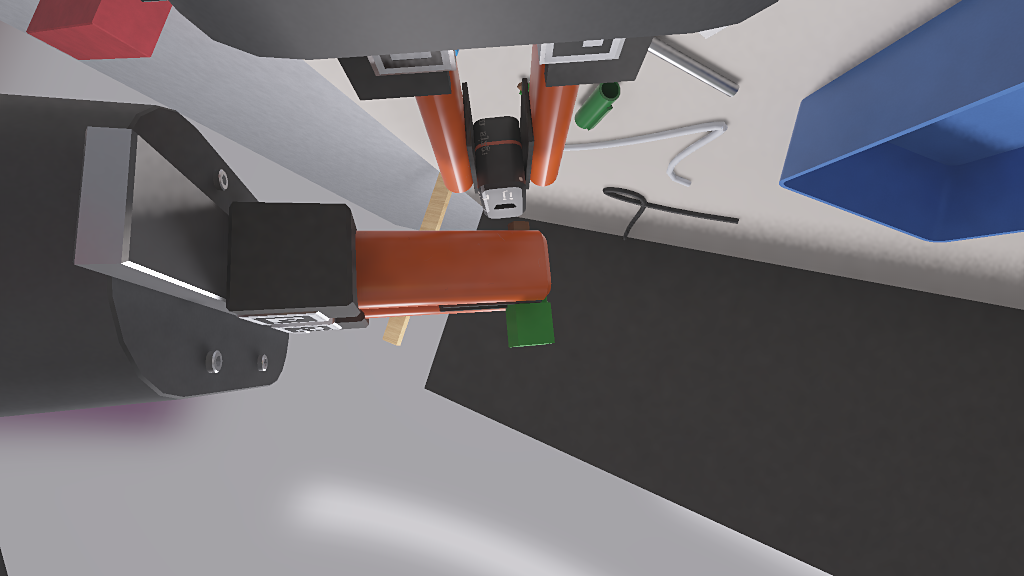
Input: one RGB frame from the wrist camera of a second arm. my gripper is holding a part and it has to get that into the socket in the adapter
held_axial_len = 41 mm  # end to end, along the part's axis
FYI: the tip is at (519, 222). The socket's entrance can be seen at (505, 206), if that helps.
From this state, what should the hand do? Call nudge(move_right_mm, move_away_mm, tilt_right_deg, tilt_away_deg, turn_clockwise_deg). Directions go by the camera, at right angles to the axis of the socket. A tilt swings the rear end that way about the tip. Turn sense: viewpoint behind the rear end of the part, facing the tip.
nudge(-4.5, 7.9, 0, -1, -20)
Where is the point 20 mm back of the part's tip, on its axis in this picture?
(524, 280)
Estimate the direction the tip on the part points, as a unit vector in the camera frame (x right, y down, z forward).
[-0.09, -0.98, 0.17]
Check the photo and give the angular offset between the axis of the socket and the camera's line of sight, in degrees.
67.6
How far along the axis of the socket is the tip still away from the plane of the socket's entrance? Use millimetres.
9.7 mm
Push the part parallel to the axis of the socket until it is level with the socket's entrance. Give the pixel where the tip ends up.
(516, 196)
